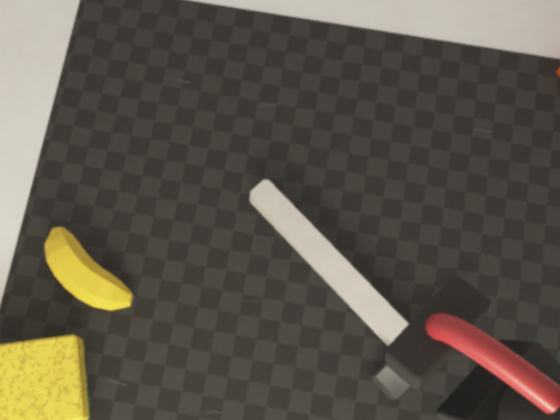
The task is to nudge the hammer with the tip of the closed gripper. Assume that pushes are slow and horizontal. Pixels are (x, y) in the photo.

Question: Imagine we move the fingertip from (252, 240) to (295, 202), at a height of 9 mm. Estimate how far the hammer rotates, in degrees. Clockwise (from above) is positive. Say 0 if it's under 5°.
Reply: 14
